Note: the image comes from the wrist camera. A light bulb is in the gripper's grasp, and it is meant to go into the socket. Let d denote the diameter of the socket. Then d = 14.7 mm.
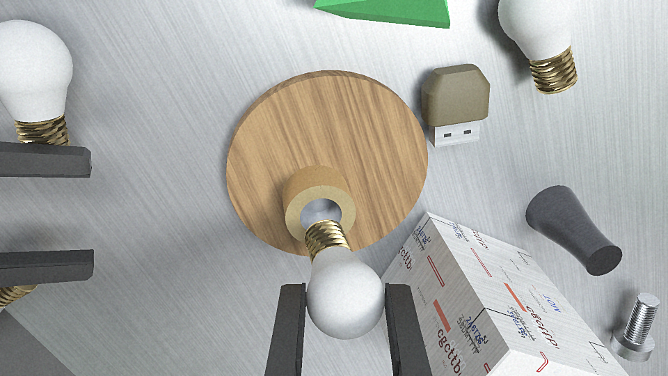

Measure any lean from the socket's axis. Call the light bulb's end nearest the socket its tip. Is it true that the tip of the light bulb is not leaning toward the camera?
No
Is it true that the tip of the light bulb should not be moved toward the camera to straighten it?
Yes
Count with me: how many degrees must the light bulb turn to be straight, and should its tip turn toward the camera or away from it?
8 degrees, away from the camera.
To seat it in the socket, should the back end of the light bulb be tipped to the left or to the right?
left
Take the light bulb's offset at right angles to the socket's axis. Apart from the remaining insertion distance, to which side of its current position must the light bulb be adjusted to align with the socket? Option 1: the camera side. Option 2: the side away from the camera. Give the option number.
1
